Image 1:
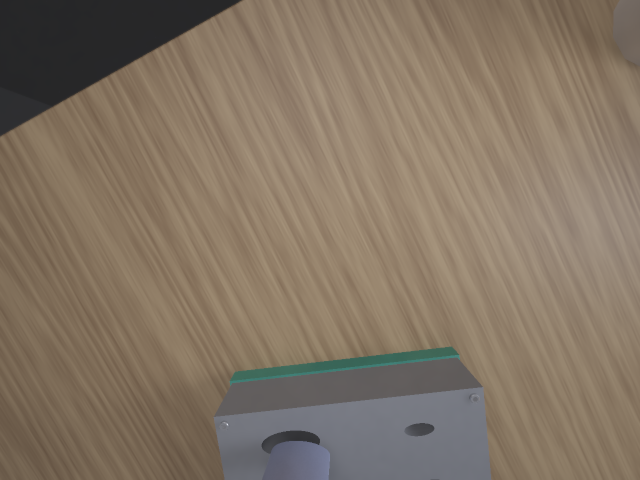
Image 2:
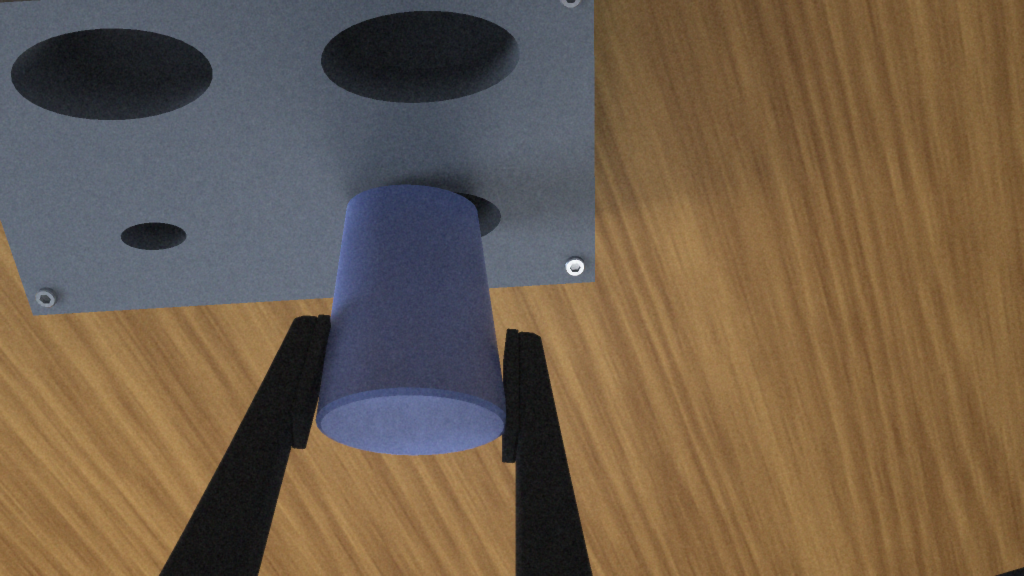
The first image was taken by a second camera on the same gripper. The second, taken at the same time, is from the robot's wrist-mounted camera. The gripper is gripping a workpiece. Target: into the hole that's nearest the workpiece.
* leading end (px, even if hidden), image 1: [300, 452]
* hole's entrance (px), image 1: [290, 443]
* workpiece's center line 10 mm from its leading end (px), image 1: [298, 466]
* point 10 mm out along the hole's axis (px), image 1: [288, 457]
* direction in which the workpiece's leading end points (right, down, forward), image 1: [0.09, -0.06, 0.99]
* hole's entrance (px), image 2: [436, 219]
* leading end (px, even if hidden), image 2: [412, 210]
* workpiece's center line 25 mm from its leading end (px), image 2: [412, 256]
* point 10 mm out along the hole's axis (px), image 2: [434, 235]
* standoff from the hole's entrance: 2.5 mm
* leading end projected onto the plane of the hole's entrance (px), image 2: [413, 206]
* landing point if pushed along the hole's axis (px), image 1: [301, 449]

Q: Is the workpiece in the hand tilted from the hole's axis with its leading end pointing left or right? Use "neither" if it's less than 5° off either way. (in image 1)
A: neither

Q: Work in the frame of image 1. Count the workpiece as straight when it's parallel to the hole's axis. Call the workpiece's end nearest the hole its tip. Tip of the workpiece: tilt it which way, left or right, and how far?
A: 4° to the left

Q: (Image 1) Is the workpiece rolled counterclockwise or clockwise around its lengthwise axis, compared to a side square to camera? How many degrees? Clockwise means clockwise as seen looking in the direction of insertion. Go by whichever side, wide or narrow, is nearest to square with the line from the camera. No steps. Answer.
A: 10° counterclockwise

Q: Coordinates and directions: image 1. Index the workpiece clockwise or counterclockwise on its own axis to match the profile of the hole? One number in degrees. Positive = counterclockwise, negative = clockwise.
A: 8

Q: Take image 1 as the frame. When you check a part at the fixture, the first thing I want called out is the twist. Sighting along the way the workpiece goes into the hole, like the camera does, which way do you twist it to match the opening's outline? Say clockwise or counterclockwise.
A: counterclockwise

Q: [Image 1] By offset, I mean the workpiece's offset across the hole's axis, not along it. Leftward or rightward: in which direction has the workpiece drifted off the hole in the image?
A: Rightward

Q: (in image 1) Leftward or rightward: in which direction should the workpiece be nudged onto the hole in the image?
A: Leftward

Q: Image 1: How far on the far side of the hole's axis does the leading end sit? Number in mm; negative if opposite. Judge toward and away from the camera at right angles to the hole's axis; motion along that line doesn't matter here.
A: 2.5

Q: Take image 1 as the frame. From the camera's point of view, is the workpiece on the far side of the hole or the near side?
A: The far side

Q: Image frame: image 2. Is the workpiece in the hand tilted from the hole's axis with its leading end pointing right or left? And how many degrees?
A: 4° left
